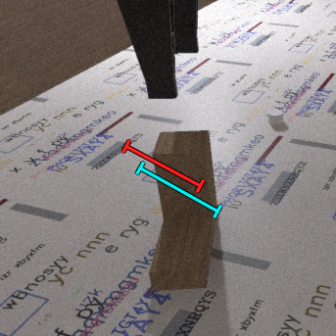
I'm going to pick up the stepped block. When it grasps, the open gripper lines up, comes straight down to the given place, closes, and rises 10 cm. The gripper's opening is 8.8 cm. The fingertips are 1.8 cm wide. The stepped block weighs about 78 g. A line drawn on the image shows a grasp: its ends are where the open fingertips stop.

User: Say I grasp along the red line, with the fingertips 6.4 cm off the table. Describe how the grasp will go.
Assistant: It slips out as the fingers close.
